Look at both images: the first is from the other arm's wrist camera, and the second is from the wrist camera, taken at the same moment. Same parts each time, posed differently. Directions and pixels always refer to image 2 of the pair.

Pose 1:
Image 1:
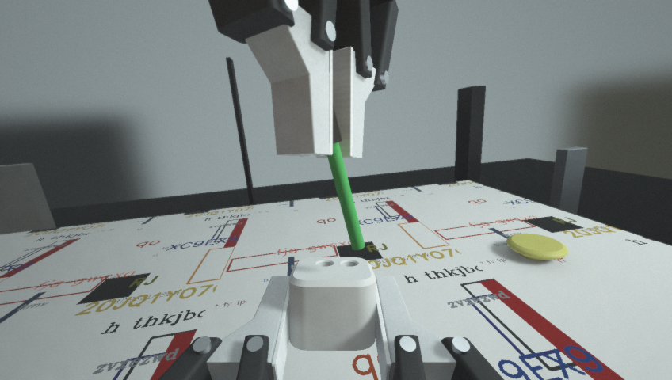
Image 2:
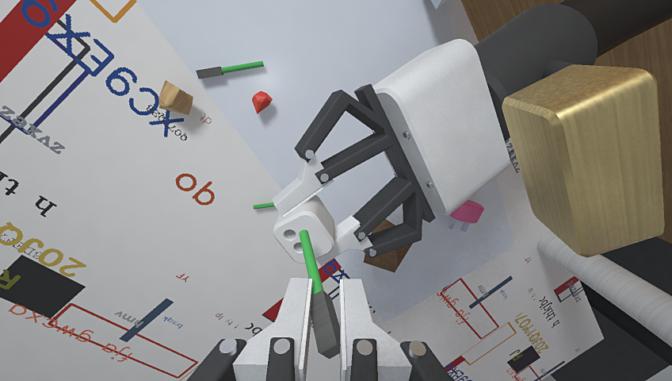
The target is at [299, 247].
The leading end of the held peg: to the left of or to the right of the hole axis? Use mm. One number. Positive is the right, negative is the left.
1
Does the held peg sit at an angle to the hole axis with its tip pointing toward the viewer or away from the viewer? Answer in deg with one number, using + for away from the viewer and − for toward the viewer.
-5
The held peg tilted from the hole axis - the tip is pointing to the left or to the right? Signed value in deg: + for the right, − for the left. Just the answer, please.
-16
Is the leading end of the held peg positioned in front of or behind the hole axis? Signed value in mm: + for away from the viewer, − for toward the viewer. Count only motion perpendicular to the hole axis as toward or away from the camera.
-17
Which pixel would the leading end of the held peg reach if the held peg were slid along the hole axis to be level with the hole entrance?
[305, 222]

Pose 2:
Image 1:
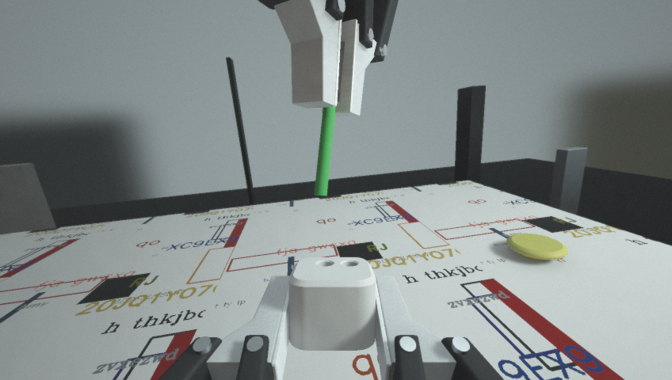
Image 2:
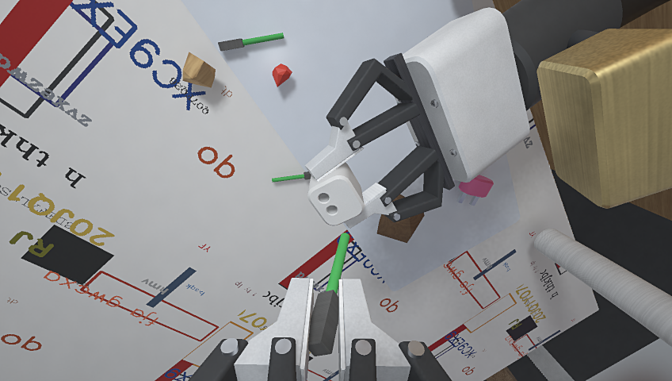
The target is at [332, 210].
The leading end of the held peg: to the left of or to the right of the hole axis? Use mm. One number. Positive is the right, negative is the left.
7
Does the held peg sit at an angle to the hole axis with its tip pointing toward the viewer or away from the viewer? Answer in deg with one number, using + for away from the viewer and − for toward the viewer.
0
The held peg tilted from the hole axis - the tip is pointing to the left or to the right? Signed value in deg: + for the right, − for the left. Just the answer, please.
11
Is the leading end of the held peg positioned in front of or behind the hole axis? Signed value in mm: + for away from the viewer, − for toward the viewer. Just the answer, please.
-2
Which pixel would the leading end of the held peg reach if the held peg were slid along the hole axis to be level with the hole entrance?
[343, 206]

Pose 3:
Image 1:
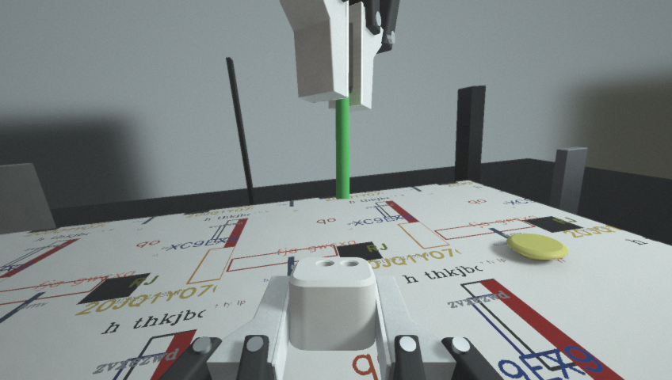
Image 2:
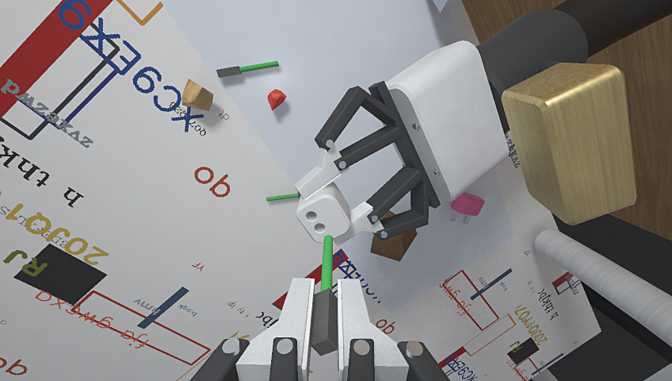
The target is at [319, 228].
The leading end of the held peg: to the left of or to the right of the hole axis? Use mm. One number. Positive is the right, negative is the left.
5
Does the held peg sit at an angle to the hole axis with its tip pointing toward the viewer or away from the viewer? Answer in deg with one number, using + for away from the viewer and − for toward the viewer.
-1
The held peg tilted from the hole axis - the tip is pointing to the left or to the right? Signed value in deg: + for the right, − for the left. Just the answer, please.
0
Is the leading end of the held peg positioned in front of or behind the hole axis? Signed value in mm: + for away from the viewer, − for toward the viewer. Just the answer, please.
-12
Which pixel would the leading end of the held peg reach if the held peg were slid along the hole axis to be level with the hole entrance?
[329, 212]

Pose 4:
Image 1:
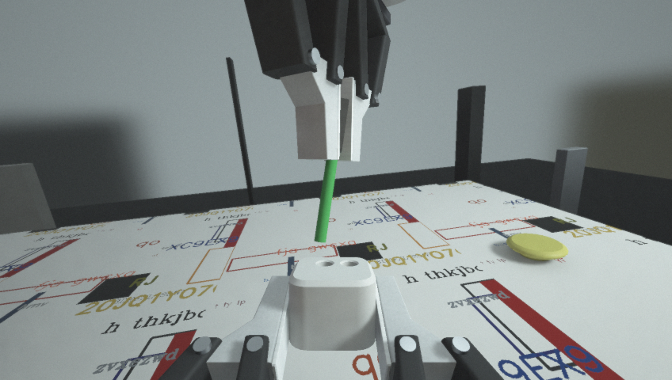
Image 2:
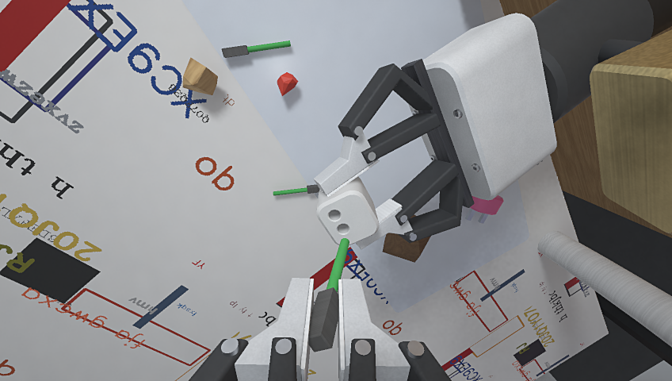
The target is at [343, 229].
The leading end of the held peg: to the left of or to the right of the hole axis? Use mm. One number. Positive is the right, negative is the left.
1
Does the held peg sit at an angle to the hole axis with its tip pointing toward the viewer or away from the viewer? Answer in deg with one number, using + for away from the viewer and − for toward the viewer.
4
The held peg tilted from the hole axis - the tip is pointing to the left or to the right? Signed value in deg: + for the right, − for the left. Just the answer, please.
11
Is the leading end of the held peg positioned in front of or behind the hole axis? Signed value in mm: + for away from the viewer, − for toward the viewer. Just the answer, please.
2
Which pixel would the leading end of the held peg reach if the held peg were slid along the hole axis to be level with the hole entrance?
[344, 232]

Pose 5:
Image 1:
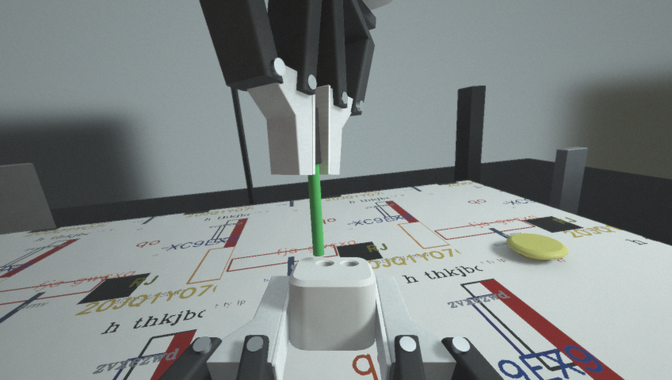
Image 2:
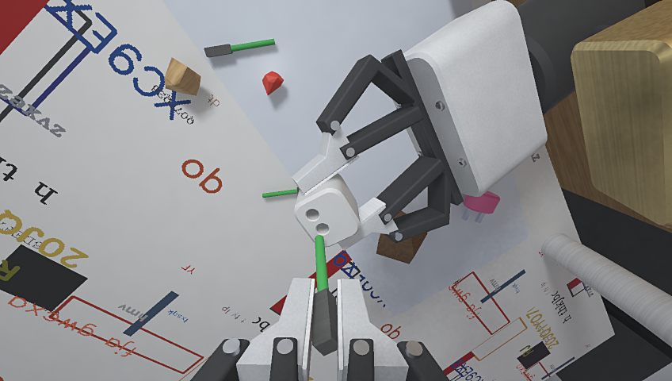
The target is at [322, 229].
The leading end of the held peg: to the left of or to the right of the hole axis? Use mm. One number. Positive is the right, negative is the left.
-1
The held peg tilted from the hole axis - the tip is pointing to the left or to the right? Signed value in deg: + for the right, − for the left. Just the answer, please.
-5
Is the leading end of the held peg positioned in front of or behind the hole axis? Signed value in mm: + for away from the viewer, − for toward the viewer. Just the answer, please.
4
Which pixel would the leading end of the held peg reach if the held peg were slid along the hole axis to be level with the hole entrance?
[319, 235]

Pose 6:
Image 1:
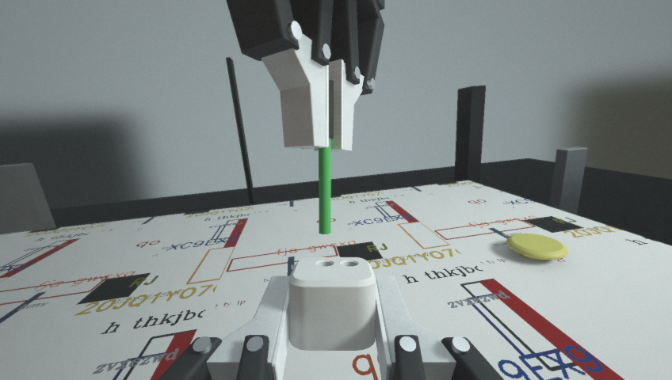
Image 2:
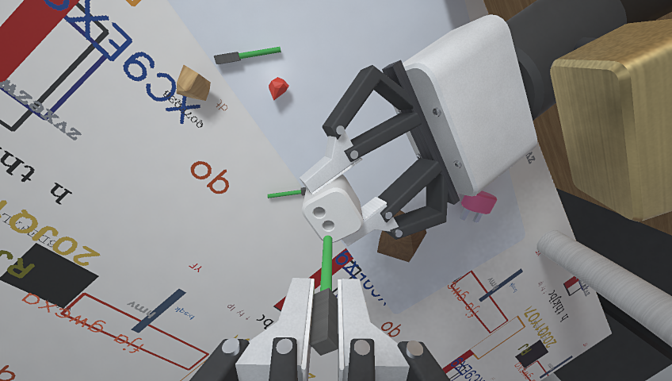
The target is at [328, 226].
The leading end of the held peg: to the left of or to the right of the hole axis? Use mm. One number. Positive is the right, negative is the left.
0
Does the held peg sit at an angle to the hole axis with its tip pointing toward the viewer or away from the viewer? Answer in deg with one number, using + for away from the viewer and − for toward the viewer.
0
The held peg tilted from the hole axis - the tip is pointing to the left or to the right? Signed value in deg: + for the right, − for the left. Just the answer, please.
0
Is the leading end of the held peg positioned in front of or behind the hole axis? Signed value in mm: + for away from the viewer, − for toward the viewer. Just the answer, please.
0
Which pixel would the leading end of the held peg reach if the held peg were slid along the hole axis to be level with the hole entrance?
[328, 226]
